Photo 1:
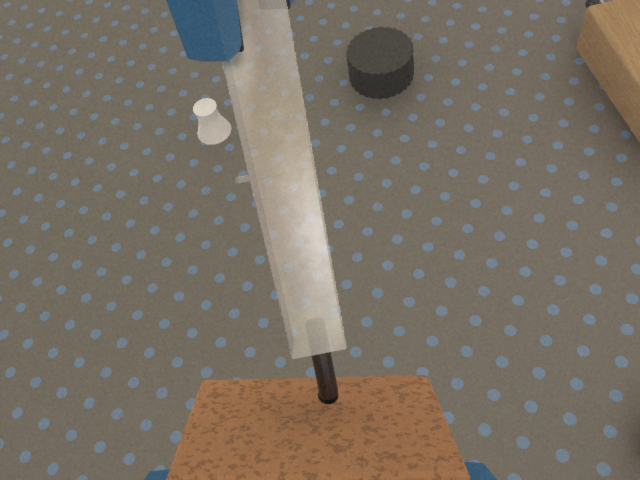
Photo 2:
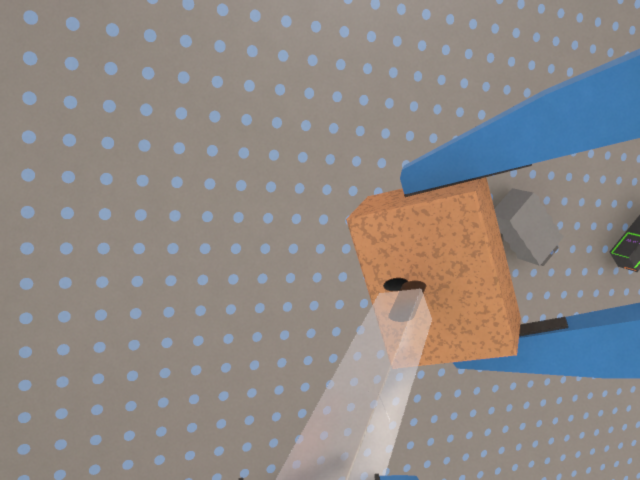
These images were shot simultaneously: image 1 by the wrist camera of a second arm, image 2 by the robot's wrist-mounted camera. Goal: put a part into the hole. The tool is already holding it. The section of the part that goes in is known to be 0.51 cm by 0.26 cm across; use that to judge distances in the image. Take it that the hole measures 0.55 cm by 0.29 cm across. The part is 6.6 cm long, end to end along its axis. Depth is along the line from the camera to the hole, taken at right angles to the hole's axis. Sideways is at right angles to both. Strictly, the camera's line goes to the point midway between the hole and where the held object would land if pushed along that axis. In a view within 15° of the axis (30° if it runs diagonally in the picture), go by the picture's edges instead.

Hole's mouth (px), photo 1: (328, 395)
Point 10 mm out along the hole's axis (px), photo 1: (326, 328)
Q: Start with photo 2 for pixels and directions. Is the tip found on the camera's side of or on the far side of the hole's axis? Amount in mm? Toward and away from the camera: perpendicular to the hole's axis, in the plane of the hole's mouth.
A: Camera's side, 3 mm
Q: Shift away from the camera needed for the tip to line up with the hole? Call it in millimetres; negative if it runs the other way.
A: 3
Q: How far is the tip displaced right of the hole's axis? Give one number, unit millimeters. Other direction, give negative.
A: 3
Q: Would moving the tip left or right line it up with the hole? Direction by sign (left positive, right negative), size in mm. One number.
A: 3
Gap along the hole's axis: 2 mm
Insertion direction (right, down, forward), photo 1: [0.02, 0.97, 0.23]
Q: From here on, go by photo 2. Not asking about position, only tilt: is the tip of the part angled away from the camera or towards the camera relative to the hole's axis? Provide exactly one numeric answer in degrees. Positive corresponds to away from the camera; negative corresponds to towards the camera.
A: -11
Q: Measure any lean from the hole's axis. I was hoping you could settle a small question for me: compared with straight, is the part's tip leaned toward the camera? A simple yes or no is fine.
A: Yes
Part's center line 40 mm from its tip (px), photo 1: (268, 94)
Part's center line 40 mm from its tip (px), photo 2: (349, 438)
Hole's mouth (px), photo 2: (396, 284)
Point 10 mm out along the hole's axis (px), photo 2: (384, 305)
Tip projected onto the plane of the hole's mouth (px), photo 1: (329, 409)
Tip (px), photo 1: (329, 393)
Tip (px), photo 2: (414, 285)
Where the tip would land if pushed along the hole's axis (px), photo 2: (416, 281)
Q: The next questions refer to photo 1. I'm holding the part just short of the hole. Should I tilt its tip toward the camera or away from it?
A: Away from the camera.
